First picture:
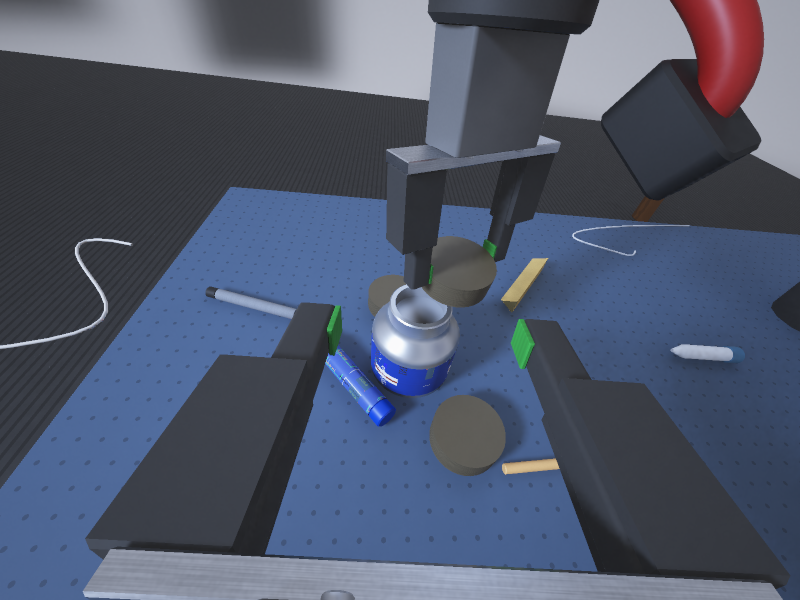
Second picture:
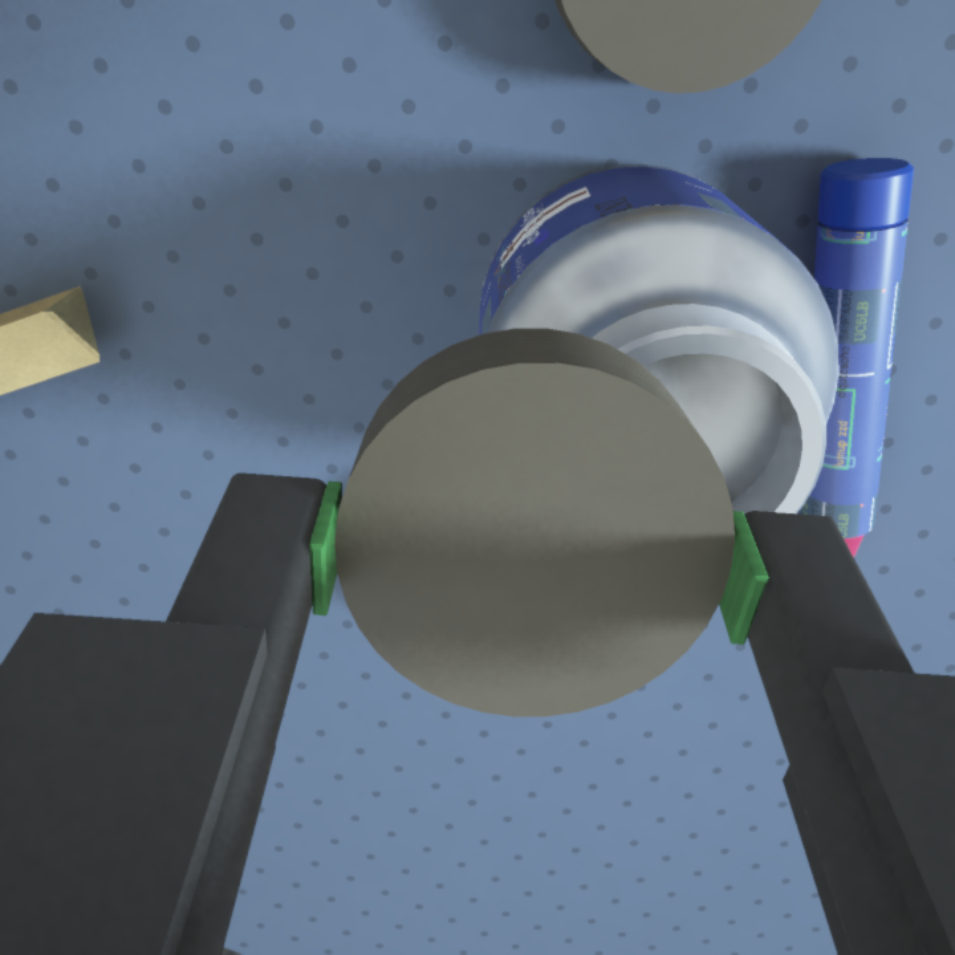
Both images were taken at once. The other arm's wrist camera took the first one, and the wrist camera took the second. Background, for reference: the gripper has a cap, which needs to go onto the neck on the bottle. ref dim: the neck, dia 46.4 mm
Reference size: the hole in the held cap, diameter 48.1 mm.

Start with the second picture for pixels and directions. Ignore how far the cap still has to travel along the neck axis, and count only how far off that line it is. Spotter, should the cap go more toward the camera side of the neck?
No
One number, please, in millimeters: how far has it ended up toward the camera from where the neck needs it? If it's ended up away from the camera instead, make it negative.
+7.8 mm
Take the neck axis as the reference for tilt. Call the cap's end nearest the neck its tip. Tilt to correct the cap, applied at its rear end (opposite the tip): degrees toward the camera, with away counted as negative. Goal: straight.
-6°
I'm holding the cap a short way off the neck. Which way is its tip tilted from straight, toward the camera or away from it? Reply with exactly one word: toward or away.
away
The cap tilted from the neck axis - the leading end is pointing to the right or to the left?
Left
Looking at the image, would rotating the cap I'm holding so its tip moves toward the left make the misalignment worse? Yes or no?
Yes
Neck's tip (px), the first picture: (421, 303)
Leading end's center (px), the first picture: (452, 279)
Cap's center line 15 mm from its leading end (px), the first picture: (458, 264)
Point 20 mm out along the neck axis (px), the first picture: (425, 283)
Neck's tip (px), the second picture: (685, 461)
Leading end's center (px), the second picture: (527, 498)
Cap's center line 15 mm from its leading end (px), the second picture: (533, 544)
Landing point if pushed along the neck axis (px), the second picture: (524, 459)
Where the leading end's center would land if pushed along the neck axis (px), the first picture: (449, 291)
